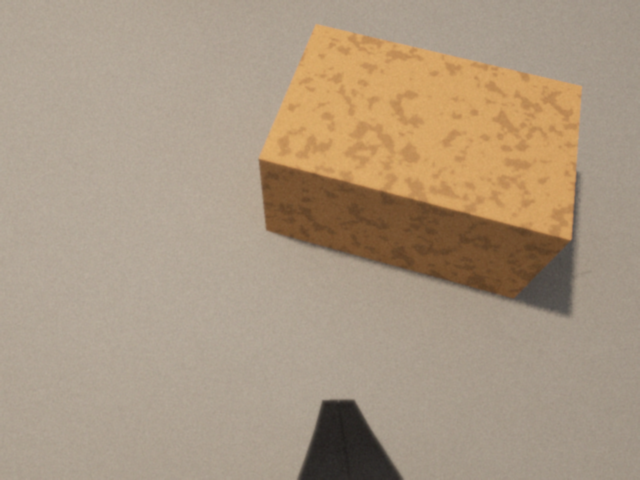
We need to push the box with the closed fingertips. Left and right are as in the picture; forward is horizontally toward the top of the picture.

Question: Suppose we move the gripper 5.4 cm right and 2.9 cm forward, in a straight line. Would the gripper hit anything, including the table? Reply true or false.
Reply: false
